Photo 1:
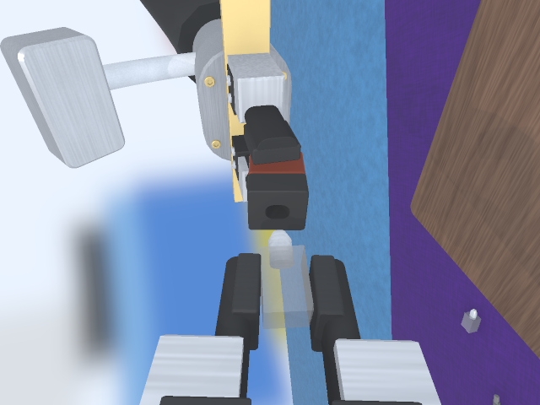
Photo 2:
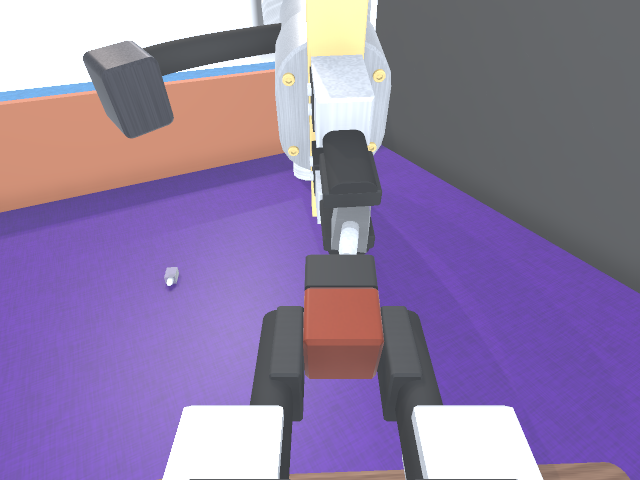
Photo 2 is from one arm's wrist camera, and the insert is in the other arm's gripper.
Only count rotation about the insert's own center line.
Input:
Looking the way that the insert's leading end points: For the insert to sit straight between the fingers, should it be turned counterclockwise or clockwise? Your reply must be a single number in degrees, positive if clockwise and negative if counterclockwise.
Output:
0
